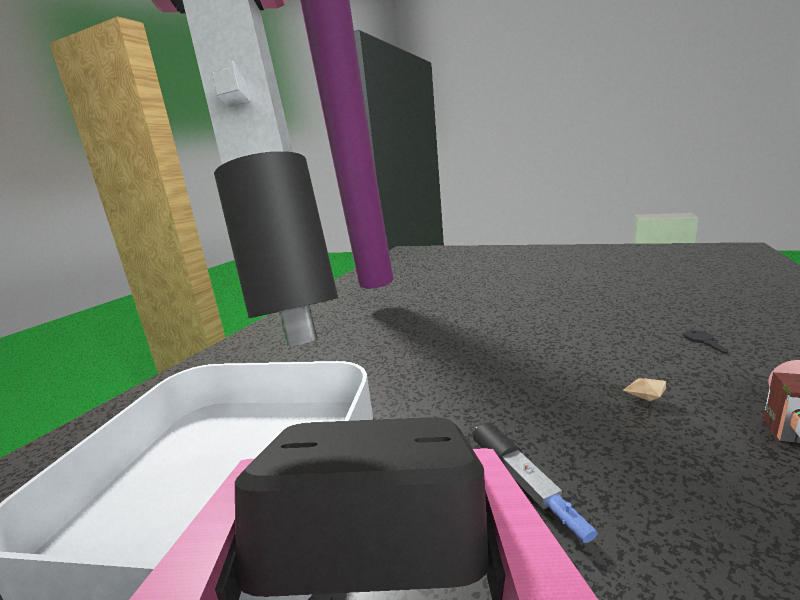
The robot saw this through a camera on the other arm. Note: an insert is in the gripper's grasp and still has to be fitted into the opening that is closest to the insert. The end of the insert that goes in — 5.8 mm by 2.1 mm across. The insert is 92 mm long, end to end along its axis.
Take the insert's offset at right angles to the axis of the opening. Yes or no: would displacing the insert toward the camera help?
Yes
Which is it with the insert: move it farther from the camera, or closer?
Move it closer to the camera, 1.2 mm.
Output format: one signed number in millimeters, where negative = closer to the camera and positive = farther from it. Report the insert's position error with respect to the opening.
1.2
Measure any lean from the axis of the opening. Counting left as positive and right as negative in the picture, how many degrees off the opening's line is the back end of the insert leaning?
12°
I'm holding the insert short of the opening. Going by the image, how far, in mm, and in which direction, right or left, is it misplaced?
1.0 mm, right
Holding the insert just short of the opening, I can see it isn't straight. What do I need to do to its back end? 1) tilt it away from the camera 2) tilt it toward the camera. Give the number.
1
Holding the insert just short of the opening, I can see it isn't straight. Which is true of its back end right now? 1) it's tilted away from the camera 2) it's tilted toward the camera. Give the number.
2
